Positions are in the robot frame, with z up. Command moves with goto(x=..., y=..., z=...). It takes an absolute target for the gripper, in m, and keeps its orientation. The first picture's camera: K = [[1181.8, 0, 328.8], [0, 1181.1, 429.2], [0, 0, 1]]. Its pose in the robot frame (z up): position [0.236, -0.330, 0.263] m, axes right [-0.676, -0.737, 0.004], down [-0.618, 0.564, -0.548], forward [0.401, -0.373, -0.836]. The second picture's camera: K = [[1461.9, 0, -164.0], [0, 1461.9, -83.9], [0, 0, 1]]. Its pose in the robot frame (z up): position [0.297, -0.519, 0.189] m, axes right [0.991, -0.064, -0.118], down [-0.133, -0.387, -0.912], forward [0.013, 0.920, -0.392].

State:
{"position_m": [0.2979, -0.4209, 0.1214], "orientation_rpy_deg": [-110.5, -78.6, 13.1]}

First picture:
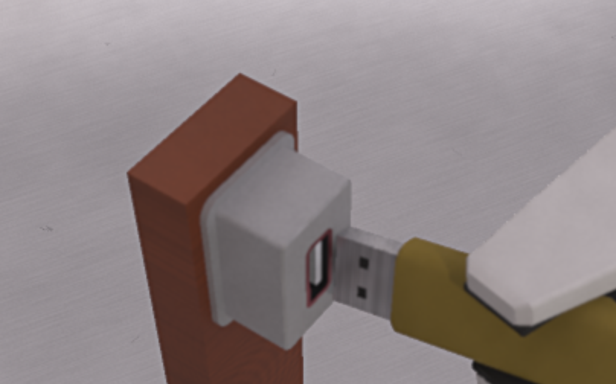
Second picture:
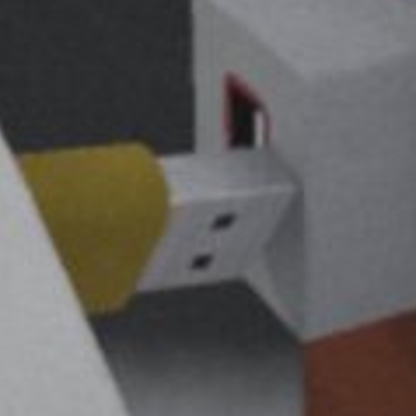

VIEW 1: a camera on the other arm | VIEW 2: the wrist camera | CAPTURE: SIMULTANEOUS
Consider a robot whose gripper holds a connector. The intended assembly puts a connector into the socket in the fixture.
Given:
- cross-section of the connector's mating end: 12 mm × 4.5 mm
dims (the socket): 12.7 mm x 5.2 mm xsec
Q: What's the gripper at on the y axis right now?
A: -0.4209 m
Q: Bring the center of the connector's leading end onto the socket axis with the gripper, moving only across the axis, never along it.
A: goto(x=0.2970, y=-0.4165, z=0.1235)
